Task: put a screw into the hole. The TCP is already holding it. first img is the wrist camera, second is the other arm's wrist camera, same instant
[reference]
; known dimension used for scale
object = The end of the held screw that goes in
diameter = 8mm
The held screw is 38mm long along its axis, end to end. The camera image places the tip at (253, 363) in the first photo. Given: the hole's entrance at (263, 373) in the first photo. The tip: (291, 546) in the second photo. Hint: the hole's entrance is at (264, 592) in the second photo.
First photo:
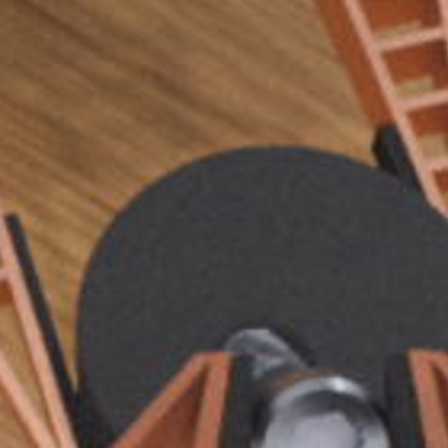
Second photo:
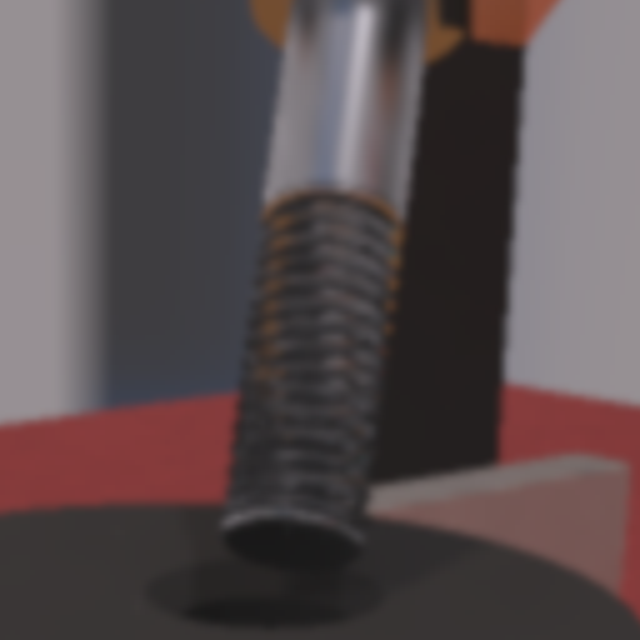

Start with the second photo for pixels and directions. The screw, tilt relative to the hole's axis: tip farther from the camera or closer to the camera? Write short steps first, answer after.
If it were straight, the screw would be seen about 74° from end-on
It's seen about 111° from end-on
Its back end leans 111 - 74 = 37° farther from the camera, so its tip points closer to the camera
=> closer
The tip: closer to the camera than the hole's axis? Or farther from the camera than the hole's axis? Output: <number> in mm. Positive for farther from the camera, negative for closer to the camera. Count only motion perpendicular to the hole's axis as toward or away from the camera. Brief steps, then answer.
The second photo: tip at (291, 546), hole at (264, 592)
The first photo: tip at (253, 363), hole at (263, 373)
Let g be the gap along the axis, d the offset away from the second photo's camera, and s the offset to the right in the second photo
s ≈ 1.3 mm
In the second photo it looks 2.4 mm out along the axis: 0.96 g + 0.29 d = 2.4
In the first photo it looks 0.8 mm out along the axis: 0.44 g - 0.78 d - 0.45 s = 0.8
Solving: g = 2.6 mm, d = -0.3 mm
=> -0.3
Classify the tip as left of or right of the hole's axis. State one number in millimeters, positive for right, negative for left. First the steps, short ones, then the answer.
Tip at (291, 546), hole at (264, 592)
Gap along the axis ≈ 2.6 mm
Pushed straight in, it lands at (289, 594)
Its miss has a component of 25.0 px right
Scale that way ≈ 18.55 px/mm
Offset = 25.0 / 18.55 = 1.3 mm
=> 1.3
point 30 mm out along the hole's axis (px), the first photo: (300, 236)
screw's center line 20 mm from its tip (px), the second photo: (334, 209)
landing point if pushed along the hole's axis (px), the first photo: (251, 373)
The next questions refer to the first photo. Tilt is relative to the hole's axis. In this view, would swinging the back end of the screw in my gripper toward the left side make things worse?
No
